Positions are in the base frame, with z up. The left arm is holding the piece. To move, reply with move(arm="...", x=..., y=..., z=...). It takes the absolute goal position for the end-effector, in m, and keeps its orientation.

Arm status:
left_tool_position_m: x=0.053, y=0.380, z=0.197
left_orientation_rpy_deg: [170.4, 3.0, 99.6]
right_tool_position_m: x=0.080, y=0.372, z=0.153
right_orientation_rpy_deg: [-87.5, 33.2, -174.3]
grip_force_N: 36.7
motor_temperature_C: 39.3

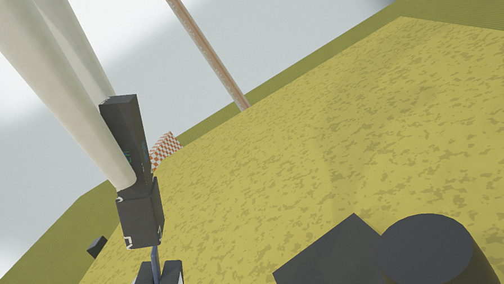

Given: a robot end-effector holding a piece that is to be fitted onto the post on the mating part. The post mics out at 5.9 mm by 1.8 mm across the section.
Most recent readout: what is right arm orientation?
[-87.5, 33.2, -174.3]

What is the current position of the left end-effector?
x=0.053, y=0.380, z=0.197
